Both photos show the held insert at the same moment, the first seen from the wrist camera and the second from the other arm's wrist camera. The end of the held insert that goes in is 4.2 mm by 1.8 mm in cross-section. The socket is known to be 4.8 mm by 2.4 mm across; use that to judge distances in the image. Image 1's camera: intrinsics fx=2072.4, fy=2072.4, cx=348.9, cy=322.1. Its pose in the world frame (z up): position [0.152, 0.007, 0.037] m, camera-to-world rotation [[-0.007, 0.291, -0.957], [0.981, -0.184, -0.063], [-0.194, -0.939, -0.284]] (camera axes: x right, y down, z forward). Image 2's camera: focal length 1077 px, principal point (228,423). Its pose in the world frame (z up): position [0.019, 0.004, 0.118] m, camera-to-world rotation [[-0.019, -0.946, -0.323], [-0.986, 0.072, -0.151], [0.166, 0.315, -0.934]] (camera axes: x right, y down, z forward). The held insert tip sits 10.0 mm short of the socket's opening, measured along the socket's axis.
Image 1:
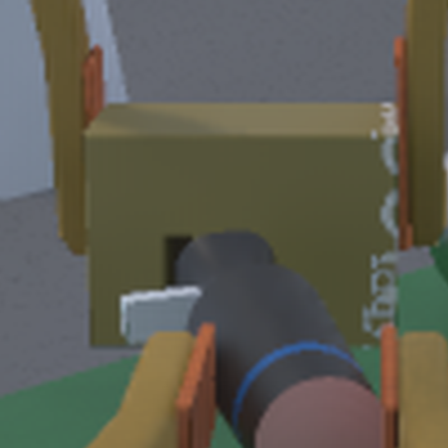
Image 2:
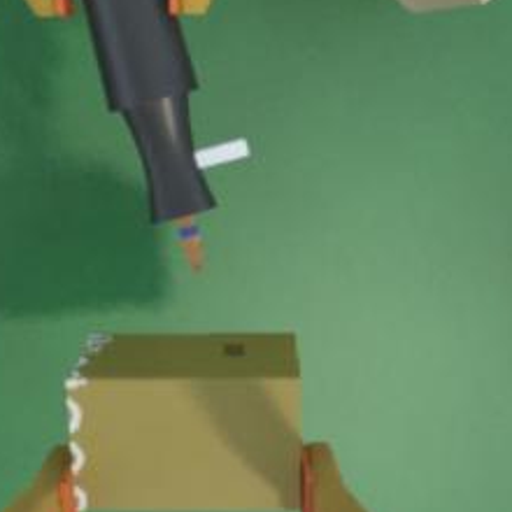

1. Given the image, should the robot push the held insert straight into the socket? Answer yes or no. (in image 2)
No. Swing the held insert's rear end 14 deg to the right and 4 deg toward the viewer, pivoting on its tip. Turn it 4 deg clockwise, as seen from its rear end. Shift the held insert 4 mm to the right and 3 mm away from the viewer. Then slide it straight in.
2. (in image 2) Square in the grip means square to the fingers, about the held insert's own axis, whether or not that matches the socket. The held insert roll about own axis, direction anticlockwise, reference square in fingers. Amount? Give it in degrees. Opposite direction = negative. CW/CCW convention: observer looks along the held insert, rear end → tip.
4
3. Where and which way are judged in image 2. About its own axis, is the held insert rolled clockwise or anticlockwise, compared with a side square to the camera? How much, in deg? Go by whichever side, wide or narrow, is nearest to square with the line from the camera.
Hard to tell from this view: somewhere between 17 deg clockwise and 13 deg anticlockwise. I'd look again from closer, or from another side.
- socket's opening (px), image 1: (178,263)
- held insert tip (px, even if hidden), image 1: (212,259)
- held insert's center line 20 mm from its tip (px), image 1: (259,338)
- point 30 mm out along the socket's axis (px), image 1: (138,364)
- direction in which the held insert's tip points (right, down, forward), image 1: [-0.22, -0.30, 0.93]
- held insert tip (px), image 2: (199,272)
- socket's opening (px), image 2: (233,349)
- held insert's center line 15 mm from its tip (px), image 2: (164,140)
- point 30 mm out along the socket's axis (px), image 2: (230,86)
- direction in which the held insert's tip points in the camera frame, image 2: [0.25, 0.92, 0.29]
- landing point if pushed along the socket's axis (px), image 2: (201,356)
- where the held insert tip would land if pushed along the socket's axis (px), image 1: (222,231)
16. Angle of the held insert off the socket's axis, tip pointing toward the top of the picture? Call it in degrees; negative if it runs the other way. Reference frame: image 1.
3
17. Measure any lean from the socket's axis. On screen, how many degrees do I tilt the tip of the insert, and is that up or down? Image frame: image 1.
3°, down
